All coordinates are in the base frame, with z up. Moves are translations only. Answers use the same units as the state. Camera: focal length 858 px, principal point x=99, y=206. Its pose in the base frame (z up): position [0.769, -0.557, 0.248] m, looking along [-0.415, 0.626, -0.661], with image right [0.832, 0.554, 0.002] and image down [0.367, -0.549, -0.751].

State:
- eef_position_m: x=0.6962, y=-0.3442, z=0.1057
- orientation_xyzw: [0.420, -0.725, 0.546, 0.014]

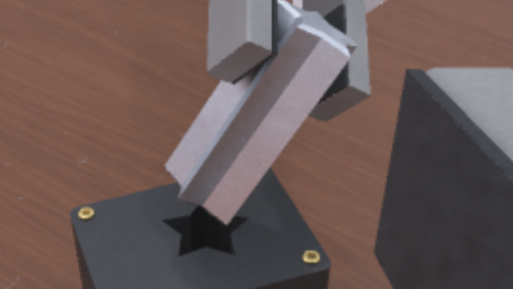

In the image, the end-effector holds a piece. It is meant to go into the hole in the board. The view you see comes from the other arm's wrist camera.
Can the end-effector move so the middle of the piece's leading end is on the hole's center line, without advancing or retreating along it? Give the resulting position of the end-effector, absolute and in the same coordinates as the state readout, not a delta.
x=0.6991, y=-0.3467, z=0.1057
